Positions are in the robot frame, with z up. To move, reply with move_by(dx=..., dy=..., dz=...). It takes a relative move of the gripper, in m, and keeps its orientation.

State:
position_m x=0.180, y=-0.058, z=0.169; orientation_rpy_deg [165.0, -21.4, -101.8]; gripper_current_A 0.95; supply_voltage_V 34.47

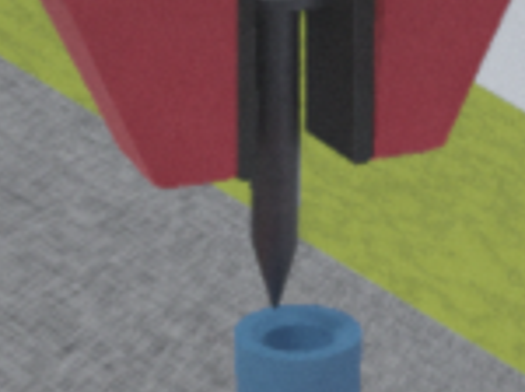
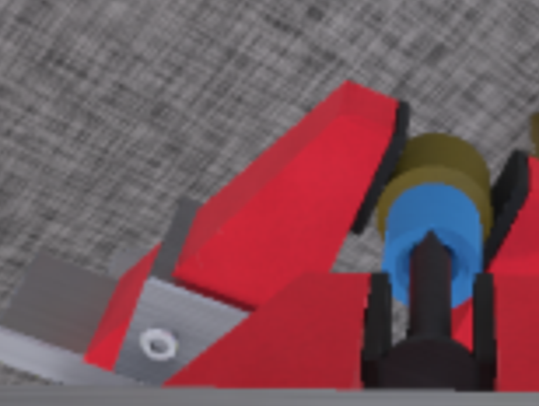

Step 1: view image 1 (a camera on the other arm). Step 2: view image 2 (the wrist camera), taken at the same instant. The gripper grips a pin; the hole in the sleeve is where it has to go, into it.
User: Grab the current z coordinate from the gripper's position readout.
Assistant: 0.169 m
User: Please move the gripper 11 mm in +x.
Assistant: move_by(dx=0.011, dy=0.000, dz=0.000)
